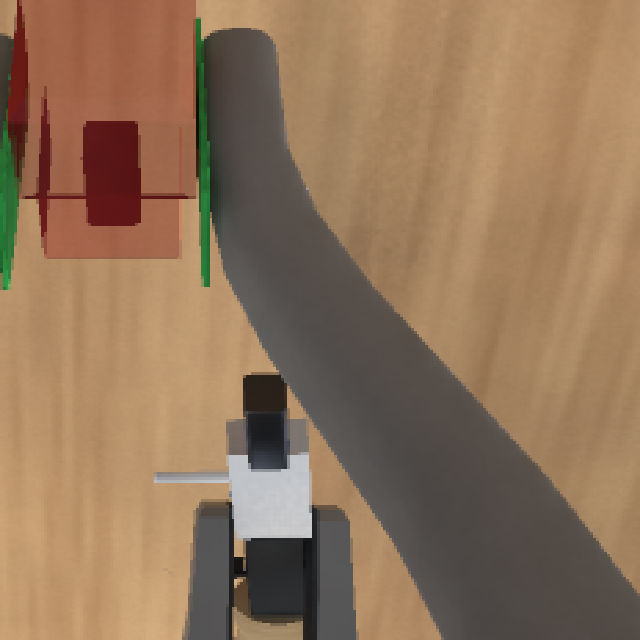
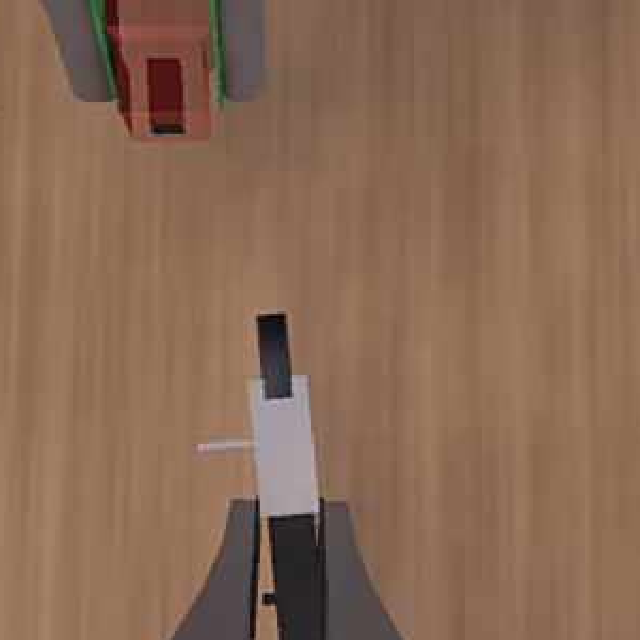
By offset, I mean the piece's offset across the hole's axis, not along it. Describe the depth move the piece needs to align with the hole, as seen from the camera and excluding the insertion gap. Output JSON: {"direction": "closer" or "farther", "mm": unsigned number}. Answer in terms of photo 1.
{"direction": "farther", "mm": 3.8}
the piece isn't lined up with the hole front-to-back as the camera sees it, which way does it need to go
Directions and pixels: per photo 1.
back, away from the camera
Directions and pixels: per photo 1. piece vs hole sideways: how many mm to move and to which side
14.6 mm, left
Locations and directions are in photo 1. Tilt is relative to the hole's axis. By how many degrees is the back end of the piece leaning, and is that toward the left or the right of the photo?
3°, toward the right.
